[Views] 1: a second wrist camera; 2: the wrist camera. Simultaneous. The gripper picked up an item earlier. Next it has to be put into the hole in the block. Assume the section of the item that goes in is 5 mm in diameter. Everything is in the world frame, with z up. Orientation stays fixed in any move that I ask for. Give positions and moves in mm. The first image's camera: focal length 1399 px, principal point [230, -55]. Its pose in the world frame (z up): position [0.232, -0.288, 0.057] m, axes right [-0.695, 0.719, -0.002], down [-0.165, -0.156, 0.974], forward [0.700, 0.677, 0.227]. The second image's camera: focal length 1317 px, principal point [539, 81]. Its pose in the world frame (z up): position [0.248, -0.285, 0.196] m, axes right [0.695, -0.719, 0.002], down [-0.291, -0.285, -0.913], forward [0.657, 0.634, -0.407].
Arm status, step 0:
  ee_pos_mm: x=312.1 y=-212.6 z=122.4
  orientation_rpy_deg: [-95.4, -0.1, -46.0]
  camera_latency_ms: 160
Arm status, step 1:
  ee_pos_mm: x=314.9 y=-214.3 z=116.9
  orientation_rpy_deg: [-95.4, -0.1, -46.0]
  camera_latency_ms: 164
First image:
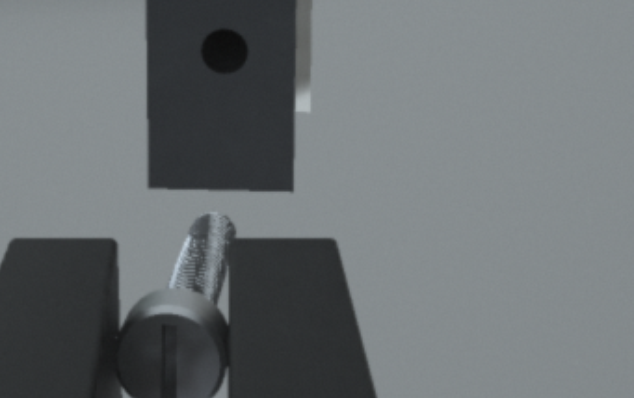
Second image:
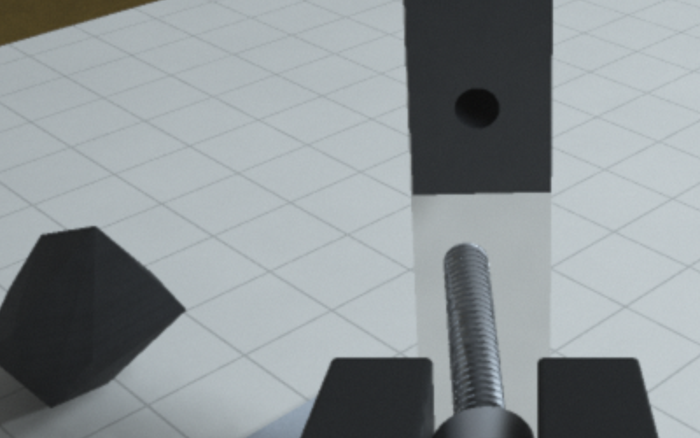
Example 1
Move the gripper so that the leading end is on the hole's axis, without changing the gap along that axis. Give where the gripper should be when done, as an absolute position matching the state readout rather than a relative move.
x=316.0 y=-215.4 z=112.2
